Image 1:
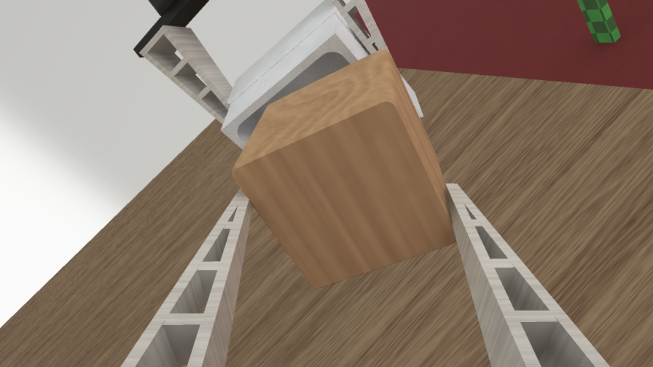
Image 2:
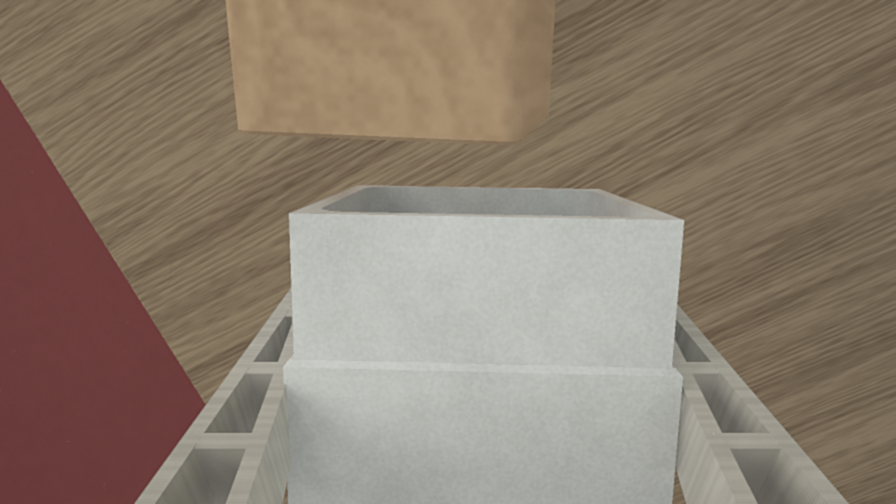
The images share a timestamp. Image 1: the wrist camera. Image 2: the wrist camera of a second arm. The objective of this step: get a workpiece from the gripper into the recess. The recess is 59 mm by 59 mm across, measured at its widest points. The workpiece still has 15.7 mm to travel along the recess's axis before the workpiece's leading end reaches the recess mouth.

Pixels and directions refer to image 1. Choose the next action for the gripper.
Tilt the workpiece's back end 5° to the right and 6° away from the viewer, pivoting on its leading end. Twist it 12° anticlockwise, as seen from its back end. Shift the workpiece 11 mm to the left and 10 mm away from the viewer. Then slide it straight in.

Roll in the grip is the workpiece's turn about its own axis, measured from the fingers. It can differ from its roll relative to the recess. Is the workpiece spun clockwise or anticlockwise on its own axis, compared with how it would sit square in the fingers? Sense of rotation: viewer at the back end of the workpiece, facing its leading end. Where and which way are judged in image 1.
anticlockwise
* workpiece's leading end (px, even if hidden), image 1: (353, 136)
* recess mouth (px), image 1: (326, 137)
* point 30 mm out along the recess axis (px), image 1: (325, 177)
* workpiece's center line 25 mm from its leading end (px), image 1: (350, 165)
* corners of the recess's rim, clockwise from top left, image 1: (231, 131), (334, 45), (418, 143), (319, 209)
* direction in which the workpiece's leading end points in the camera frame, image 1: [0.08, -0.51, 0.85]
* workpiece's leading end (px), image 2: (412, 124)
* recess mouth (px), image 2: (480, 198)
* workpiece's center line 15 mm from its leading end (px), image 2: (412, 50)
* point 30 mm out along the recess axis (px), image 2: (484, 56)
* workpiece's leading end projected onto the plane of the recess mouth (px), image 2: (412, 197)
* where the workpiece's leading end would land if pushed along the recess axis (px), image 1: (351, 117)
